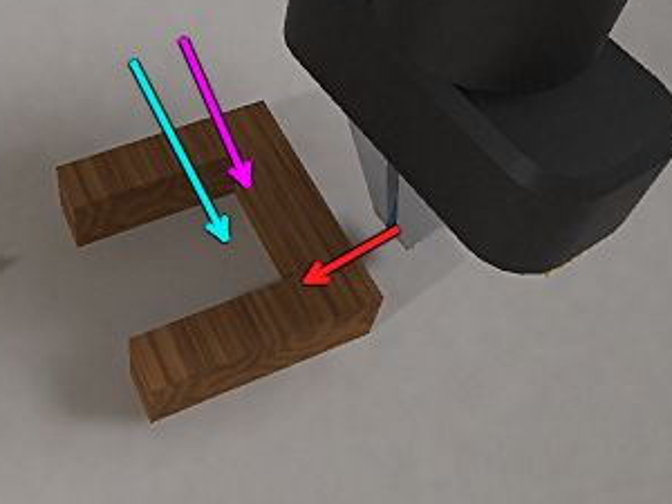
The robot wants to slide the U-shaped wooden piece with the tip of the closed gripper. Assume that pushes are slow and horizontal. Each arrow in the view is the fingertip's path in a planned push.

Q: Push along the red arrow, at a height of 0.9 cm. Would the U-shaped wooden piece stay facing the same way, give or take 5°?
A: No.
